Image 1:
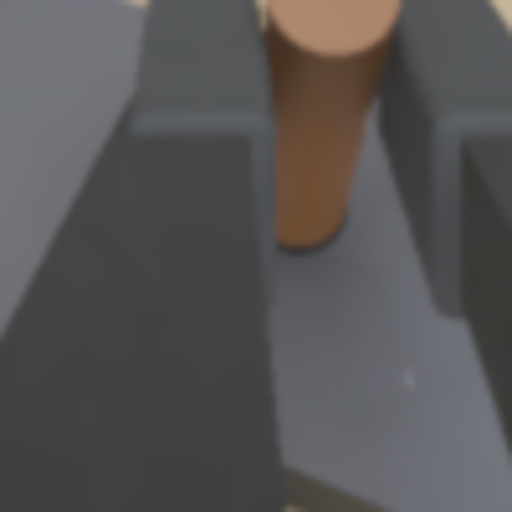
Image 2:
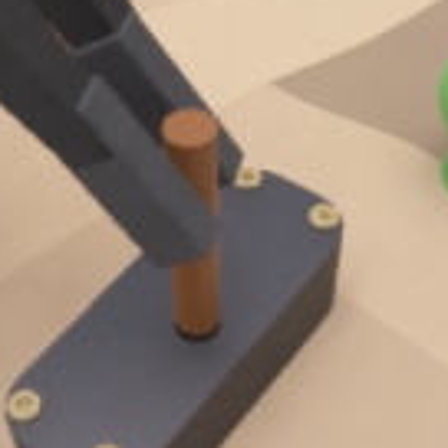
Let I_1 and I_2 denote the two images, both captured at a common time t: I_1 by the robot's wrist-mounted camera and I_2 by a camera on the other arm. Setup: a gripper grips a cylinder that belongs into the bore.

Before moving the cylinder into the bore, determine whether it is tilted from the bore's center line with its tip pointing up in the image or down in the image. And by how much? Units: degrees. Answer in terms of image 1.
0°
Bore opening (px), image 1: (297, 202)
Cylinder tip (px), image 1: (298, 195)
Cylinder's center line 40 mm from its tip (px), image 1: (327, 22)
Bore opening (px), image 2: (197, 323)
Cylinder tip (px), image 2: (197, 317)
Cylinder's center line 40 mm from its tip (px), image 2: (190, 156)
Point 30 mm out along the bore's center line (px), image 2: (193, 210)
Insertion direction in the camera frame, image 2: [-0.02, 0.62, 0.78]
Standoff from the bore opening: 1.8 mm
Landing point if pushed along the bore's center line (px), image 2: (198, 323)
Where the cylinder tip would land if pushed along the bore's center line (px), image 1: (297, 201)
